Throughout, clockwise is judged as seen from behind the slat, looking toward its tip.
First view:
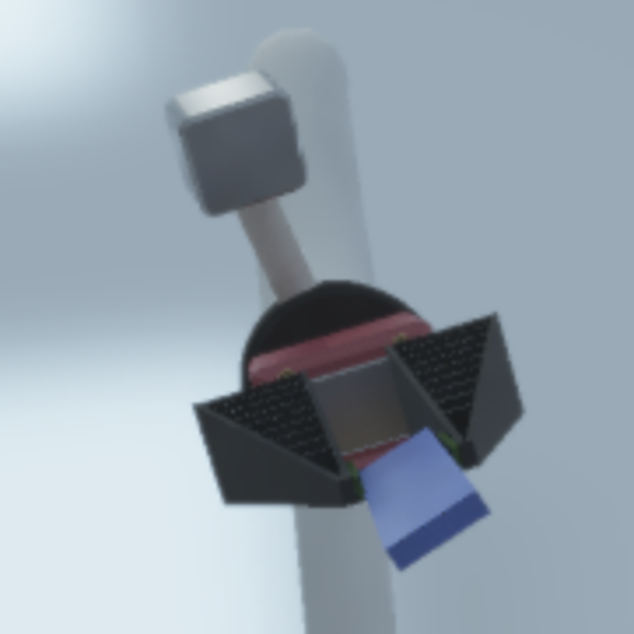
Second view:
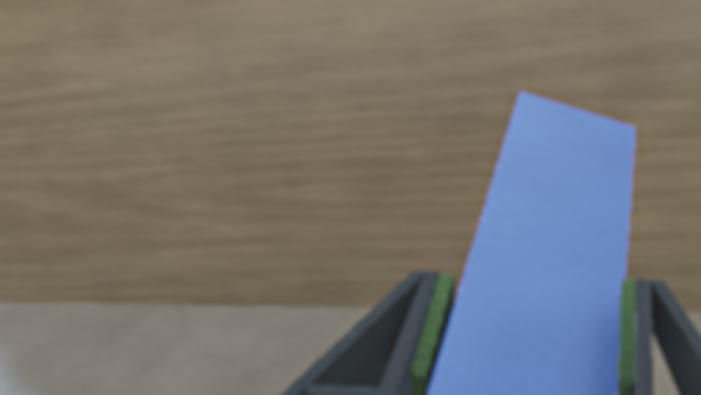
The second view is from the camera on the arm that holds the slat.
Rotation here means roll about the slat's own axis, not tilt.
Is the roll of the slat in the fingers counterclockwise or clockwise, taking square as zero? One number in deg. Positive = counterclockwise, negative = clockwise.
-17
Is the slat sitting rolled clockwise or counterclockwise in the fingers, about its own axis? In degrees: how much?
17° clockwise
